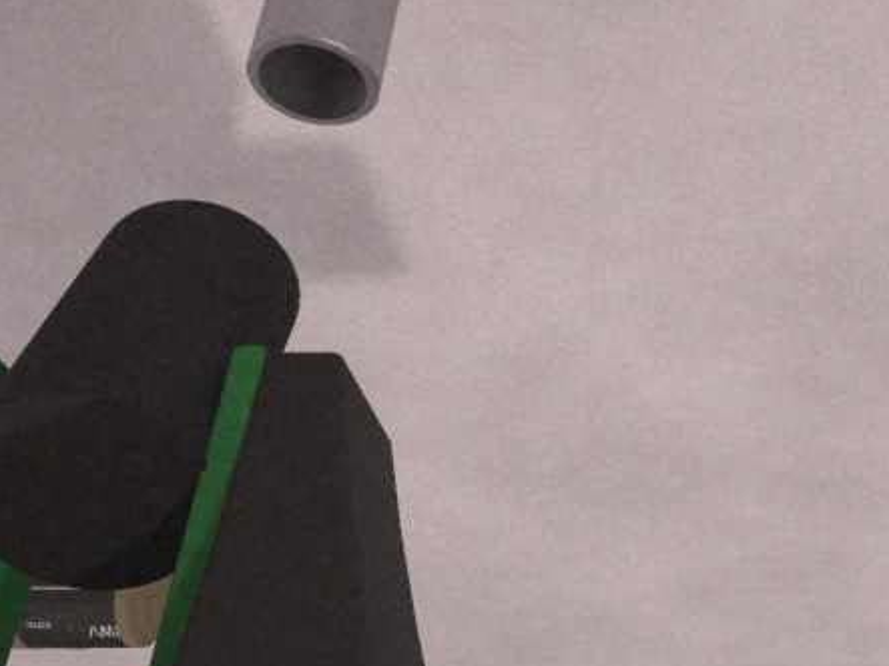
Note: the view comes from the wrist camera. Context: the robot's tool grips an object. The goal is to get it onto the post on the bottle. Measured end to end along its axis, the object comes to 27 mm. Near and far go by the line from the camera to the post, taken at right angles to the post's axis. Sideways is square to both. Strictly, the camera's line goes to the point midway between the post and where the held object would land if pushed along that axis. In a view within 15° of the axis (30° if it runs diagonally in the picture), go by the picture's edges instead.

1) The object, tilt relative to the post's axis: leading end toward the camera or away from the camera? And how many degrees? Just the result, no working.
away, 25 degrees
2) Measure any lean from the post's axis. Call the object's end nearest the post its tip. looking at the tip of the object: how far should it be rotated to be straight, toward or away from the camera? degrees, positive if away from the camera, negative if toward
-25°
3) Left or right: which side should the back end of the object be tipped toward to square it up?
Right
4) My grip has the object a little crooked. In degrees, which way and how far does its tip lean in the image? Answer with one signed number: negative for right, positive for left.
-6°
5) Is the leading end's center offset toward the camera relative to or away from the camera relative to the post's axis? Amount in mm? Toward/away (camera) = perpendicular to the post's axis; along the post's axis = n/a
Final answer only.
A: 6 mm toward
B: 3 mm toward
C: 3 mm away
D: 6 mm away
C
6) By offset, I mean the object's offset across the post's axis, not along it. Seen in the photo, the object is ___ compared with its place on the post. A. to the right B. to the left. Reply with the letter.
B
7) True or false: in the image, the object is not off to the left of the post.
False
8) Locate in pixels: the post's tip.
(313, 83)
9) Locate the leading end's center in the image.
(200, 285)
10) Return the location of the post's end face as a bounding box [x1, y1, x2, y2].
[245, 35, 379, 127]
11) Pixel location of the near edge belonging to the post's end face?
(325, 40)
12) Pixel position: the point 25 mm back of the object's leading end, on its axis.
(95, 475)
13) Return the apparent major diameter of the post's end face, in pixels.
136 px
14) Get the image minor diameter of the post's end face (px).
86 px
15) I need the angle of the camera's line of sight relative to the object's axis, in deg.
32 degrees
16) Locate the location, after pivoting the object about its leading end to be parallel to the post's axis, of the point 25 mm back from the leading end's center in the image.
(116, 584)
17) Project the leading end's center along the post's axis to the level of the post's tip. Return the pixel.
(255, 89)
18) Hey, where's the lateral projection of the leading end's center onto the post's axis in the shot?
(264, 279)
